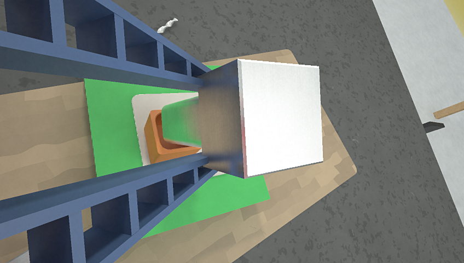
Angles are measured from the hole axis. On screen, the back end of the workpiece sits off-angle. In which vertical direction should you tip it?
Up
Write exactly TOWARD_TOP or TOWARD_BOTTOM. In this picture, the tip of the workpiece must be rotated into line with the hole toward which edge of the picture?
TOWARD_BOTTOM
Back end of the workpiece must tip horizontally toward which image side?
Left
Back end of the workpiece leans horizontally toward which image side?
Right
